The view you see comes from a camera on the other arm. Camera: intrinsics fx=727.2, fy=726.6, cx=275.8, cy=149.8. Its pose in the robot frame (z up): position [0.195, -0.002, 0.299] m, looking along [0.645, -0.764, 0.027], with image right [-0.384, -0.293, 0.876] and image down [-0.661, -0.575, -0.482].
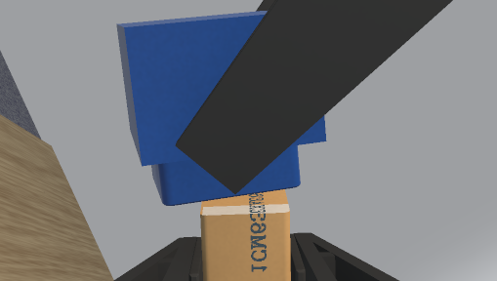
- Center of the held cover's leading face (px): (222, 181)
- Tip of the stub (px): (244, 200)
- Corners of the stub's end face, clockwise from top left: (203, 189), (284, 186), (290, 212), (199, 215)
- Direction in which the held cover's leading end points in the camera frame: [0.09, 0.98, 0.20]
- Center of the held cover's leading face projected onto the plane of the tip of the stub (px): (223, 203)
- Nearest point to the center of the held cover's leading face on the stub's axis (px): (243, 178)
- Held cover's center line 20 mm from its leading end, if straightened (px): (218, 74)
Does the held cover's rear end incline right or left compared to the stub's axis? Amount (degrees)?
4° left
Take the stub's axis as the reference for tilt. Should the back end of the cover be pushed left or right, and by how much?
Right, 4°
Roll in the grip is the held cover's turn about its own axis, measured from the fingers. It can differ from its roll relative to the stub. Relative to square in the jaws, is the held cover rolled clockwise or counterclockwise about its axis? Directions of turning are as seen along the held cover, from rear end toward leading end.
Counterclockwise
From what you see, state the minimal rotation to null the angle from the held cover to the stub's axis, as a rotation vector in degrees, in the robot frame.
[2, -3, 2]
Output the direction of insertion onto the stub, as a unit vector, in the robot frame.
[-0.49, -0.75, -0.45]
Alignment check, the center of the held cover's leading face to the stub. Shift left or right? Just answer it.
Right
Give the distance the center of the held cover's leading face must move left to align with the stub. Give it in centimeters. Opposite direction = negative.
-0.4
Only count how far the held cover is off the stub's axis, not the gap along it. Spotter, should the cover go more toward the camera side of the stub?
No
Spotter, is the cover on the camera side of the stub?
Yes
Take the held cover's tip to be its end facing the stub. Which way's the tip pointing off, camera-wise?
Toward the camera.
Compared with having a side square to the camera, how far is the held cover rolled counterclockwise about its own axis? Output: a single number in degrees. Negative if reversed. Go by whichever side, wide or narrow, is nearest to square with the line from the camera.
8
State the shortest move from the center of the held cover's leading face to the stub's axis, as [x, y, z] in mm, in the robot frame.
[0.2, -2.3, 3.7]
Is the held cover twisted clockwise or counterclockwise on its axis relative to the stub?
Counterclockwise
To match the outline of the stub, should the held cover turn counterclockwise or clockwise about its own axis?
Clockwise
